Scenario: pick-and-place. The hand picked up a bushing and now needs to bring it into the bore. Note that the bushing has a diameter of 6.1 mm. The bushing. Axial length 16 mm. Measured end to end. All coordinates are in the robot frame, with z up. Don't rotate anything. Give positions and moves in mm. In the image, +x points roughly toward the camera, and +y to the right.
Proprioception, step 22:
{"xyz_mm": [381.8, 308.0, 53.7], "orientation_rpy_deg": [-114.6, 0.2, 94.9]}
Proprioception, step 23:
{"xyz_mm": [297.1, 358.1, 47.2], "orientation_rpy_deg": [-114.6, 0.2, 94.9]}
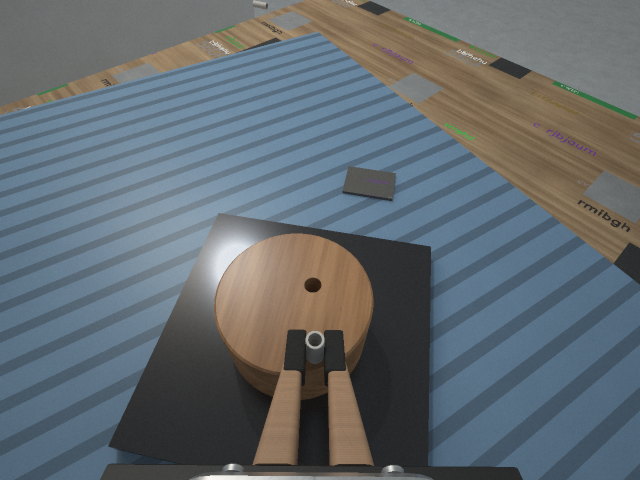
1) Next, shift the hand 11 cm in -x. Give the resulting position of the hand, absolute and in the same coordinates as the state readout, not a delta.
[187.1, 358.1, 47.2]
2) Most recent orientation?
[-114.6, 0.2, 94.9]
